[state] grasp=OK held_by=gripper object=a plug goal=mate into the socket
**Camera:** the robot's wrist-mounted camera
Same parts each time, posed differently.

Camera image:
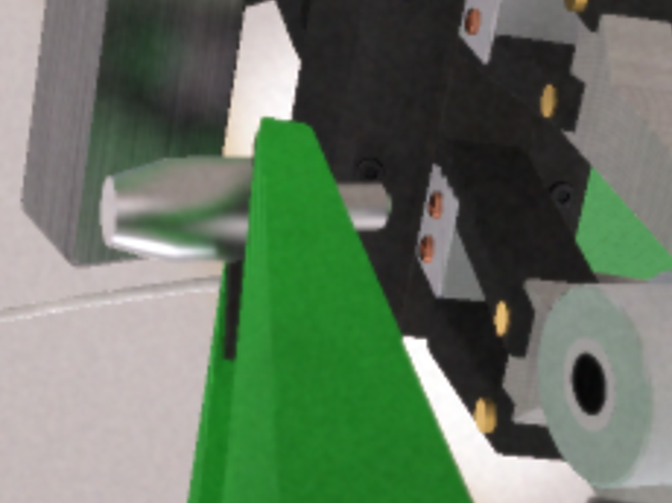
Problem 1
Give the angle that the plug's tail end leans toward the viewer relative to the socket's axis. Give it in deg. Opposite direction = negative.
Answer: -2

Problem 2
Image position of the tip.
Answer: (384, 205)

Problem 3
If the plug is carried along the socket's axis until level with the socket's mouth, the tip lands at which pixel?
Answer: (464, 206)

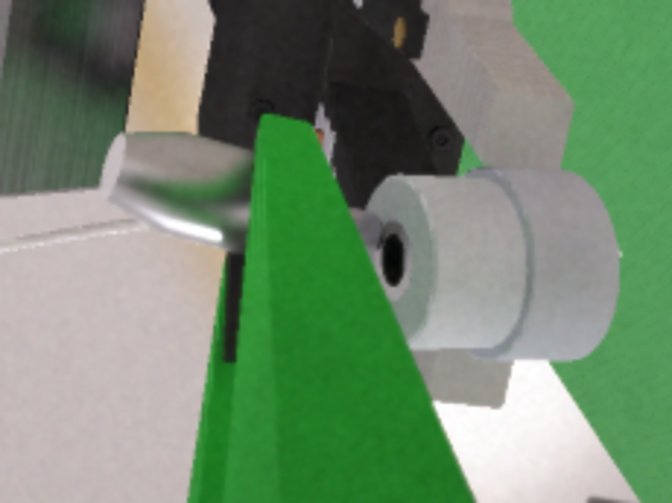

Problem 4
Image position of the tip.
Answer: (376, 237)

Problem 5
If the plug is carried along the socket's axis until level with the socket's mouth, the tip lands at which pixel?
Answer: (380, 237)

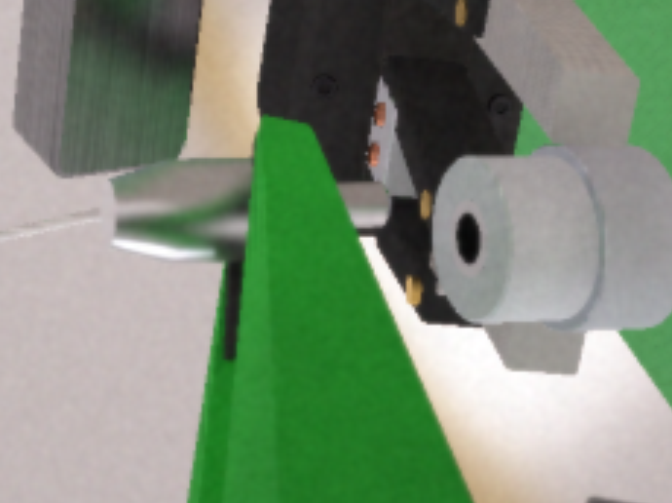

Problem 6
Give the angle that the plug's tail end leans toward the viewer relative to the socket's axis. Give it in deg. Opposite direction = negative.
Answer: -1

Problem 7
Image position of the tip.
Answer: (384, 203)

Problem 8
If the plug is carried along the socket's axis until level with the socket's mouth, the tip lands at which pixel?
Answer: (462, 202)

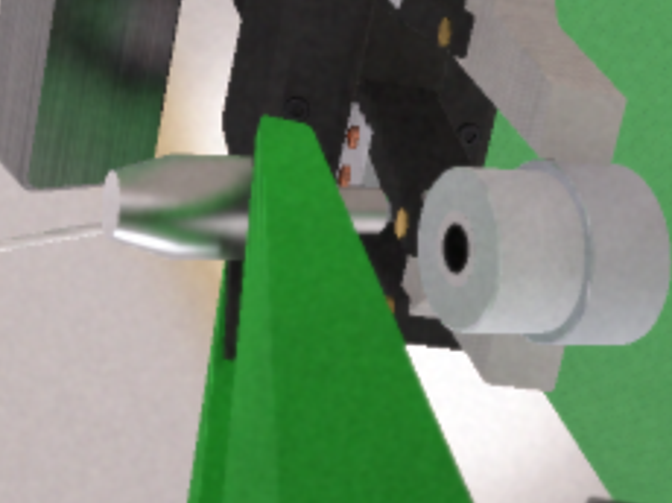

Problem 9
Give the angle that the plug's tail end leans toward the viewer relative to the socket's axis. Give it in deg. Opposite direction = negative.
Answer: -2

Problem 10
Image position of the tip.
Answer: (382, 209)

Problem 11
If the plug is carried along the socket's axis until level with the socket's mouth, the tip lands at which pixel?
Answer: (456, 212)

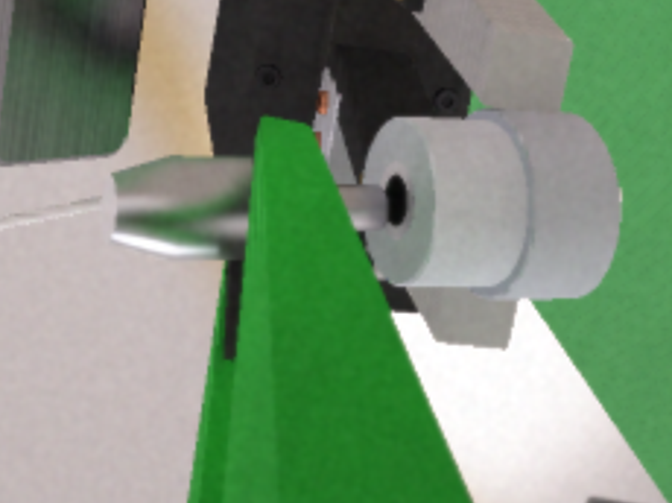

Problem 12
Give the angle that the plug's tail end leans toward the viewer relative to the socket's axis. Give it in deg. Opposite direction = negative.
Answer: -2

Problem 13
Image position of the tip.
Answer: (384, 207)

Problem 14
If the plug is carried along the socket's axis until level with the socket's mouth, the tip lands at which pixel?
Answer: (385, 207)

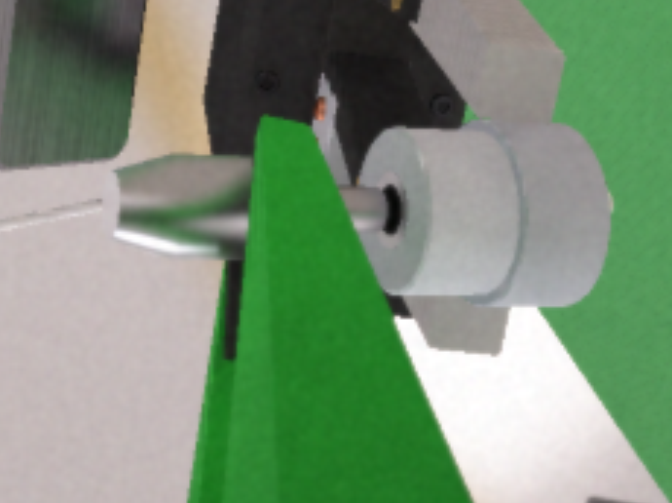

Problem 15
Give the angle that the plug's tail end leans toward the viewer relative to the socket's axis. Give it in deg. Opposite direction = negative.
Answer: 0

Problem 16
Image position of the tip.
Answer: (382, 209)

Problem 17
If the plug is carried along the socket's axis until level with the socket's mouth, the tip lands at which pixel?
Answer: (390, 210)

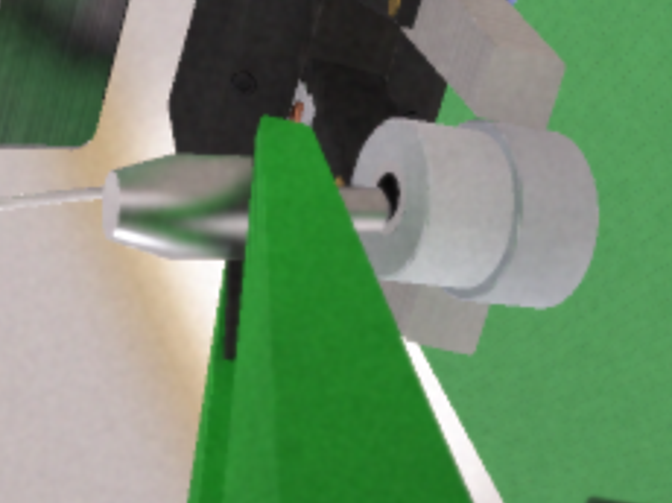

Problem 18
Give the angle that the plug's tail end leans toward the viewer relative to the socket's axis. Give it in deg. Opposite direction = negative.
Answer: -4

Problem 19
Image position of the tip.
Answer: (382, 209)

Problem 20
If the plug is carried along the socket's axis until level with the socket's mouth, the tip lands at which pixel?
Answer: (399, 212)

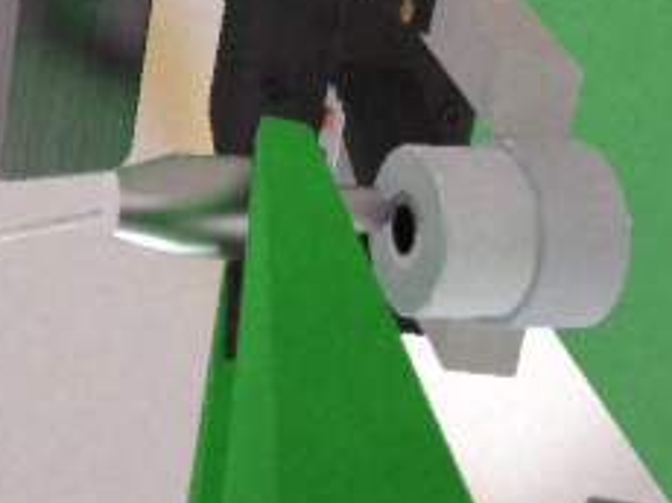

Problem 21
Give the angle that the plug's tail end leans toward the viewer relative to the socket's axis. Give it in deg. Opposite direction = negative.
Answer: 0

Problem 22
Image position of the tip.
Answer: (382, 209)

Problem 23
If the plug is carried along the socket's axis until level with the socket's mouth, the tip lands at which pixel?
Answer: (389, 210)
